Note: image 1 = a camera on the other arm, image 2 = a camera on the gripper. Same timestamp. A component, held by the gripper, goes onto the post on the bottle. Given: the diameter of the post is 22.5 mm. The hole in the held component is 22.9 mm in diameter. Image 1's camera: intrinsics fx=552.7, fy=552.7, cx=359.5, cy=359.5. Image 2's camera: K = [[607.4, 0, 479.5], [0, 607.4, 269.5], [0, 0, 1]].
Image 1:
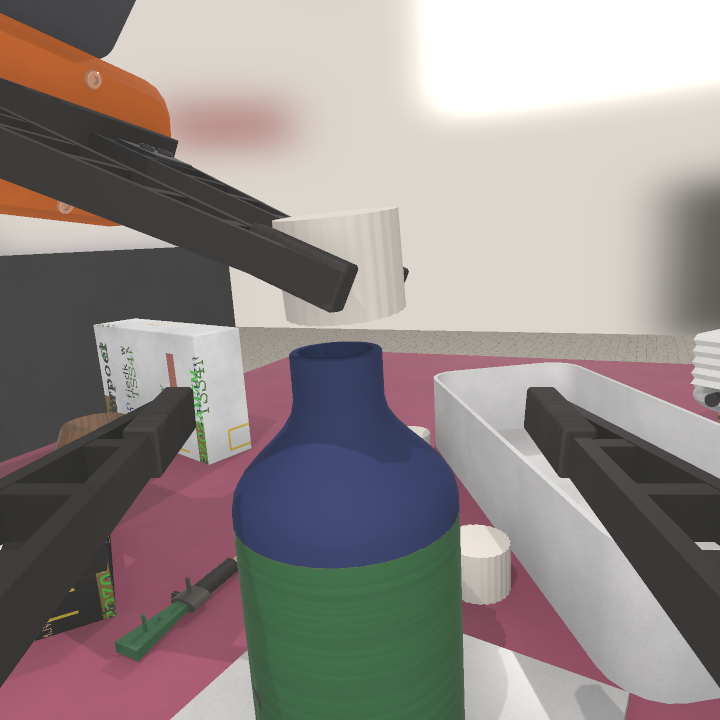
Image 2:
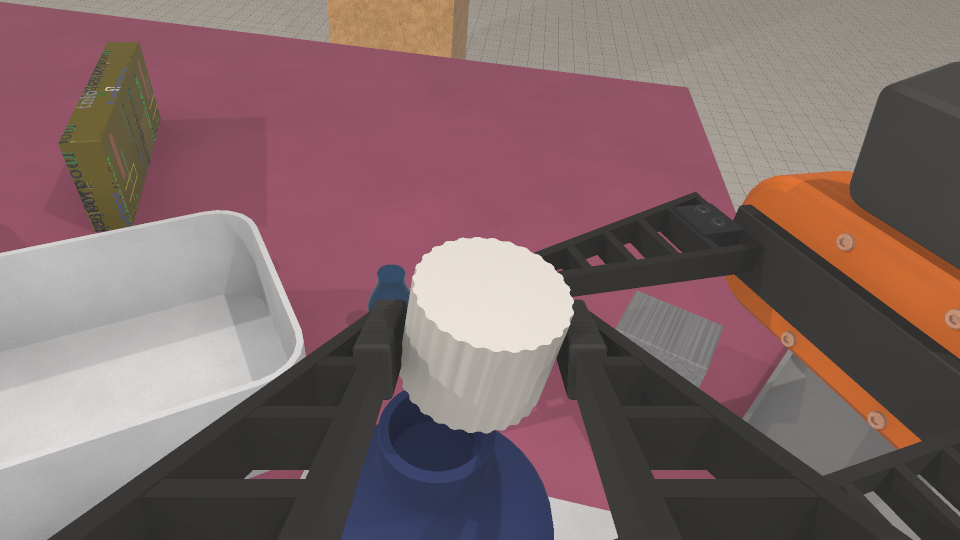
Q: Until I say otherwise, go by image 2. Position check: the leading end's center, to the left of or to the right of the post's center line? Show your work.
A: Leading end at (471, 370), post at (437, 427)
Gap along the axis ≈ 10.1 mm
Pushed straight on, it lands at (467, 403)
Its miss has a component of 27.6 px to the right
Scale that way ≈ 5.16 px/mm
Offset = 27.6 / 5.16 = 5.3 mm
Answer: right
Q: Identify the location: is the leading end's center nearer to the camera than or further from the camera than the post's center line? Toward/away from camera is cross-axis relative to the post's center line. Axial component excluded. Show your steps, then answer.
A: Image 2: leading end at (471, 370), post at (437, 427)
Image 1: leading end at (346, 310), post at (335, 349)
Let g be the gap along the axis, d the offset away from image 2's camera, and s the offset to the right in image 2
s ≈ 5.3 mm
In image 2 it looks 10.6 mm out along the axis: 0.57 g + 0.82 d - 0.03 s = 10.6
In image 1 it looks 8.5 mm out along the axis: 0.98 g - 0.09 d - 0.17 s = 8.5
Solving: g = 10.1 mm, d = 6.1 mm
Answer: further
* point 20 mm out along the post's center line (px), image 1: (329, 265)
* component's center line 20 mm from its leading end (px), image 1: (335, 219)
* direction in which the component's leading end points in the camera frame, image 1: [0.10, 0.95, 0.30]
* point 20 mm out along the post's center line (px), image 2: (442, 358)
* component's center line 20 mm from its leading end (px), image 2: (492, 294)
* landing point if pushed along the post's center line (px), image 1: (348, 354)
